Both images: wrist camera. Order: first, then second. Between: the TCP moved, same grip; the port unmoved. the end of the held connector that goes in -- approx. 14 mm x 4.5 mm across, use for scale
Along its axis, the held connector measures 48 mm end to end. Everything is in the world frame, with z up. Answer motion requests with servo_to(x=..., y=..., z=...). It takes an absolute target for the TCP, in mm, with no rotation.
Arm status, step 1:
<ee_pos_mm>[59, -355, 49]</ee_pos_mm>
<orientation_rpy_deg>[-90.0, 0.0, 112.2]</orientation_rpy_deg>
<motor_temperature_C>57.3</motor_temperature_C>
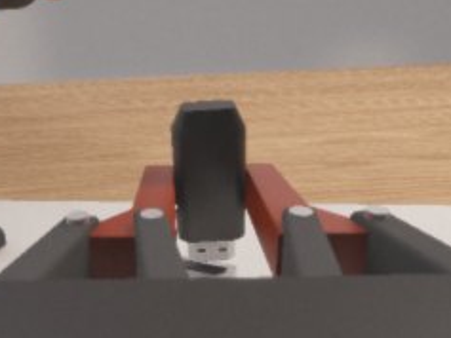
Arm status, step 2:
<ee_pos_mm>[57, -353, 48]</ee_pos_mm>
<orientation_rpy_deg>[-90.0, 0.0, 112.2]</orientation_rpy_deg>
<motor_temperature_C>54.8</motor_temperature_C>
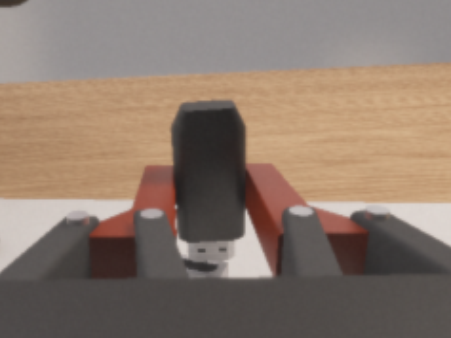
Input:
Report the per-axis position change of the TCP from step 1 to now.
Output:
[-2, 2, -1]
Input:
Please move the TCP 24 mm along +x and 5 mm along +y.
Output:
servo_to(x=81, y=-348, z=48)
